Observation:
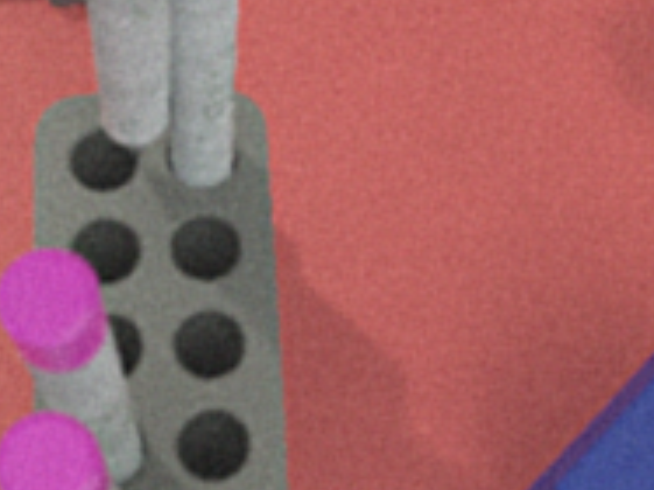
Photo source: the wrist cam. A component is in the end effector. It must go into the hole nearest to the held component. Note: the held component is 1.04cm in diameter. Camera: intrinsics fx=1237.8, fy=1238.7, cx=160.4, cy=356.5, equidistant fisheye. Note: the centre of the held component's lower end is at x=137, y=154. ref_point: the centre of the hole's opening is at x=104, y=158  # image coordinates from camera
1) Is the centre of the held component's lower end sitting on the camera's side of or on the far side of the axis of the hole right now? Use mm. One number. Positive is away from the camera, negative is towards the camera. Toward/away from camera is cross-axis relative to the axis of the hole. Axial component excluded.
-1.3
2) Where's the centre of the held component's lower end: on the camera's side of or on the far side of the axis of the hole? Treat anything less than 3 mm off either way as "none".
none
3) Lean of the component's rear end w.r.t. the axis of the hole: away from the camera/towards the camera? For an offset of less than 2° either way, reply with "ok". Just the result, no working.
Towards
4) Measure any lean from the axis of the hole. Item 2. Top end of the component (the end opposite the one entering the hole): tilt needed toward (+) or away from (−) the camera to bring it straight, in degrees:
-6°
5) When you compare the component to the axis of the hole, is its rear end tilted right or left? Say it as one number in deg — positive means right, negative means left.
1
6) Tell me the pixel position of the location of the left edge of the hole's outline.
x=70, y=164
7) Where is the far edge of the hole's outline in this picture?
x=99, y=128
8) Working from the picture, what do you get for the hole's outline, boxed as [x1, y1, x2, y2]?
[70, 128, 138, 190]
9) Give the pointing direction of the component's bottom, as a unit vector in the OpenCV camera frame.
[0.00, 0.17, 0.99]
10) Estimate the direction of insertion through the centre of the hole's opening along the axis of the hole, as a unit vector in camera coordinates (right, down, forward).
[0.04, 0.26, 0.96]
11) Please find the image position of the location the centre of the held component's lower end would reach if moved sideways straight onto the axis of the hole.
x=103, y=153
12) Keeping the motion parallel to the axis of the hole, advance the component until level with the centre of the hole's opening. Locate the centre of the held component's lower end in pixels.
x=138, y=160
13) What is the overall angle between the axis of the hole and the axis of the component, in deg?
6
